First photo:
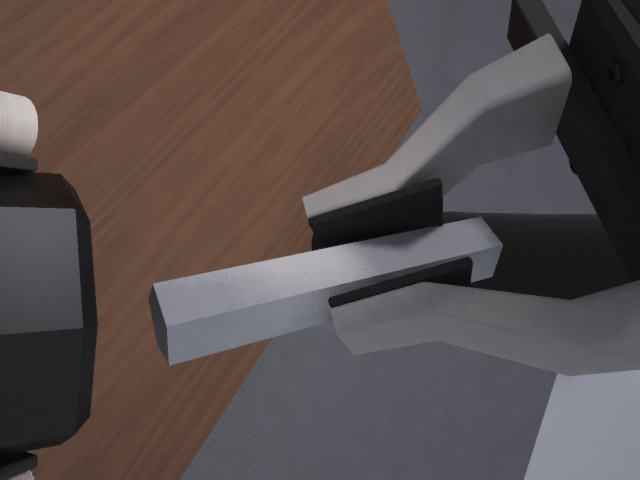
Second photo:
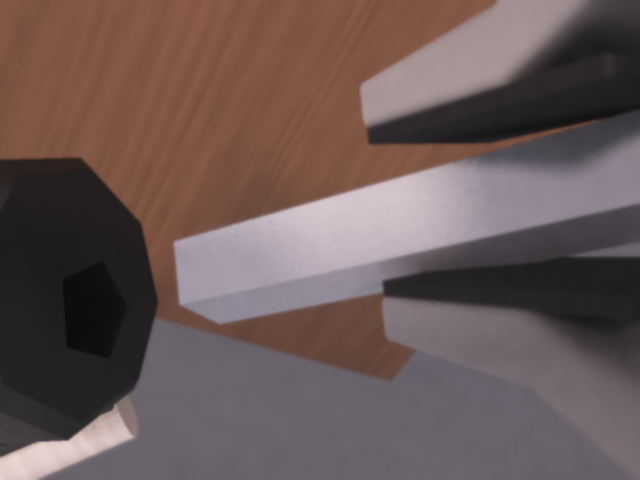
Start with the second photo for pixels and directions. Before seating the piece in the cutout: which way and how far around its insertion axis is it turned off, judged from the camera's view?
clockwise 5.4°
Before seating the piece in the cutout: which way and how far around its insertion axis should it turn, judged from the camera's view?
counterclockwise 5.4°
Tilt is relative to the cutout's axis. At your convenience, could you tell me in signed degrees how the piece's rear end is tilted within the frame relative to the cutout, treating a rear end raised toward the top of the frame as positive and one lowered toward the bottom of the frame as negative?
+5.2°
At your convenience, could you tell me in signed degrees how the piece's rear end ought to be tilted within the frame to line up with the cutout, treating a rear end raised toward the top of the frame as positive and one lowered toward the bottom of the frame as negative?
-5.2°
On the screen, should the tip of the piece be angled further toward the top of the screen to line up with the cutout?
Yes
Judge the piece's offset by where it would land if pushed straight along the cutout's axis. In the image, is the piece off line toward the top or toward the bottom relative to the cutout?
Toward the top
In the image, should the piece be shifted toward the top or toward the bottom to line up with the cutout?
Toward the bottom
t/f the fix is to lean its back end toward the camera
false
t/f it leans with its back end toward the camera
true
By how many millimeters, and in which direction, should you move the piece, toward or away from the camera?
6.7 mm toward the camera
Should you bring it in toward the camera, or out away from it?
In toward the camera
